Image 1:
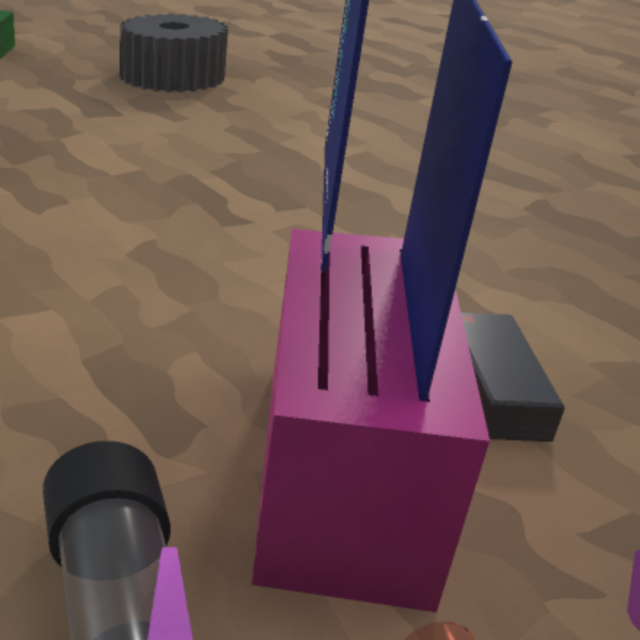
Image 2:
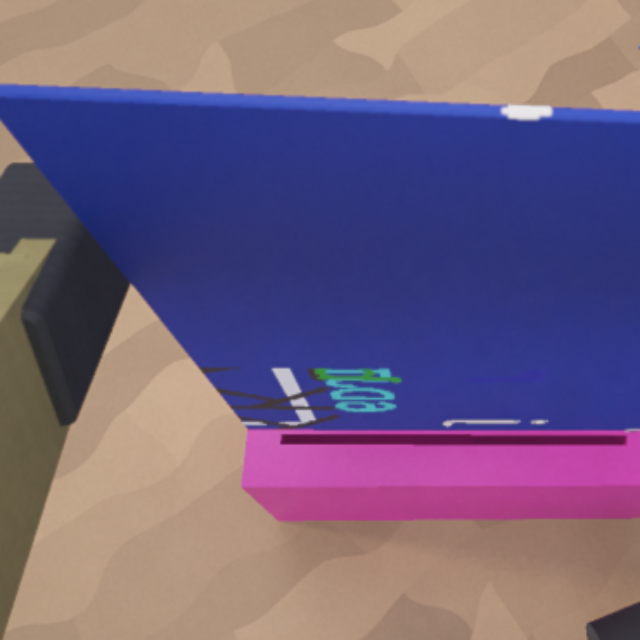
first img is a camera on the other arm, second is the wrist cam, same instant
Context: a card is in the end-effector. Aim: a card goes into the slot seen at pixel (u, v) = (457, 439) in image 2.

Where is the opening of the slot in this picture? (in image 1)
(324, 306)
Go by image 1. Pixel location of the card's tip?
(325, 200)
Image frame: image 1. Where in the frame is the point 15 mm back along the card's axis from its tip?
(338, 113)
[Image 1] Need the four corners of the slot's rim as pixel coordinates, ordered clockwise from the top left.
(321, 243), (330, 244), (328, 388), (317, 386)
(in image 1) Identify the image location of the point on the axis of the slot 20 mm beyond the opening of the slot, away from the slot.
(340, 203)
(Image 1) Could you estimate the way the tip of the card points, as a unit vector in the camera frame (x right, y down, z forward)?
[-0.01, 0.82, 0.58]
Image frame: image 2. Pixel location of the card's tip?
(448, 427)
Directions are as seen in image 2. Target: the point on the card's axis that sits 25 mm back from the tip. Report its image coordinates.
(448, 379)
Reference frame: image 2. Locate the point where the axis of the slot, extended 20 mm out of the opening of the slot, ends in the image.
(459, 409)
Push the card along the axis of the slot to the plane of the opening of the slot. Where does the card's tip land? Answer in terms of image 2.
(447, 456)
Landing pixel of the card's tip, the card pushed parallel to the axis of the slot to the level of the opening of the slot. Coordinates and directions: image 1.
(310, 300)
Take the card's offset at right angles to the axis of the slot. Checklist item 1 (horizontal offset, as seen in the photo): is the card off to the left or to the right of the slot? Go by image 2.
Left
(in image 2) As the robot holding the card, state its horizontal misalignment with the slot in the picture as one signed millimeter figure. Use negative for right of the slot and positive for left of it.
+1 mm
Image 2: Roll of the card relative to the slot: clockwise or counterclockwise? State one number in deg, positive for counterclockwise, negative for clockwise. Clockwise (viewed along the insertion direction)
0
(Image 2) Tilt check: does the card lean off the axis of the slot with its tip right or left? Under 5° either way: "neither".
neither
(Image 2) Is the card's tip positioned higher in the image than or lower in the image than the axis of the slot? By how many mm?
3 mm lower
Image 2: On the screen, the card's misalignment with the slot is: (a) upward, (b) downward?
(b) downward
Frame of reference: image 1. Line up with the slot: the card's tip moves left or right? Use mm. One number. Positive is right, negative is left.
3
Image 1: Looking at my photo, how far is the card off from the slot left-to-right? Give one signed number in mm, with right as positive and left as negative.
-3 mm
